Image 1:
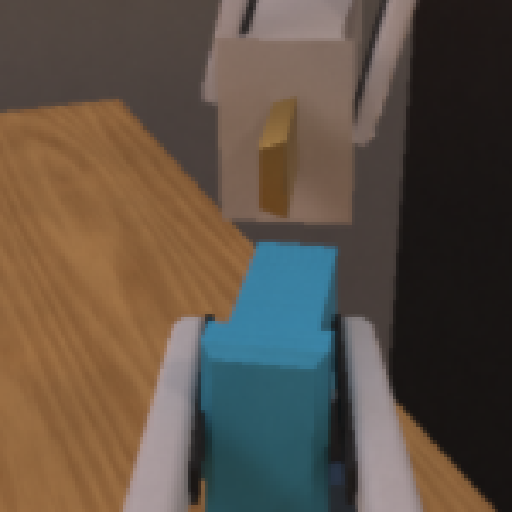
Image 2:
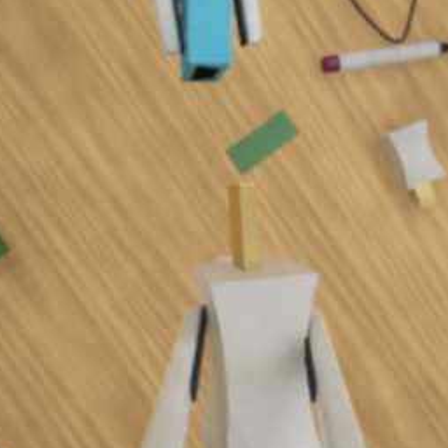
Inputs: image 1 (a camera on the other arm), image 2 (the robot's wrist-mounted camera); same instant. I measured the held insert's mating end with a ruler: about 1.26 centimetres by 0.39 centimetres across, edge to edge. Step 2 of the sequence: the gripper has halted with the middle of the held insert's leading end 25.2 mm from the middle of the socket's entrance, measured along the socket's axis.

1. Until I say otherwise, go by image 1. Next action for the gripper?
Swing the held insert's back end 3° to the right, pivoting on its tip. Move the held insert 8 mm to the right and 4 mm further from the camera. Then guide it straight in.
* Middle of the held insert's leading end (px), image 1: [272, 180]
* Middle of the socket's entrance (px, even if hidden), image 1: [297, 313]
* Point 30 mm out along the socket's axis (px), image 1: [325, 205]
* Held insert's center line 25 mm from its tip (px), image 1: [289, 118]
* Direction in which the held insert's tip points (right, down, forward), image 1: [-0.11, 0.30, -0.95]
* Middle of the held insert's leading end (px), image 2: [242, 184]
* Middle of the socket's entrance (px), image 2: [204, 73]
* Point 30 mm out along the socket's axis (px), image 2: [206, 206]
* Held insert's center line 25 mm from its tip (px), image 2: [249, 298]
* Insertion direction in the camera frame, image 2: [-0.02, -1.00, 0.01]
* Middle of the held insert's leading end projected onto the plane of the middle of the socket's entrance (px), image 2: [240, 68]
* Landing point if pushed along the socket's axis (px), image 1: [239, 266]
